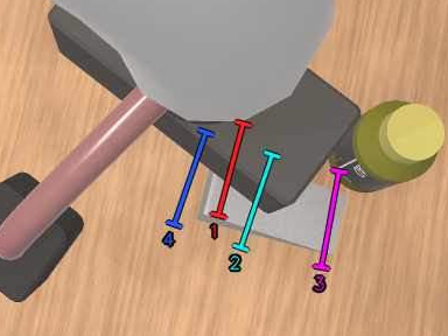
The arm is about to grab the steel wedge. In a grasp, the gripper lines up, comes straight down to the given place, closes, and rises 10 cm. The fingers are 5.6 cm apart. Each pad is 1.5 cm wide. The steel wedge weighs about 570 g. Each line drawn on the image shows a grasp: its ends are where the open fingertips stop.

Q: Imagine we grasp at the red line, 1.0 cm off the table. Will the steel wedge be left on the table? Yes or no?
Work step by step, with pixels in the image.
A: Open fingertips: [218, 215] and [243, 123]
Way in: a finger hits the steel wedge at [209, 215].
Answer: Yes
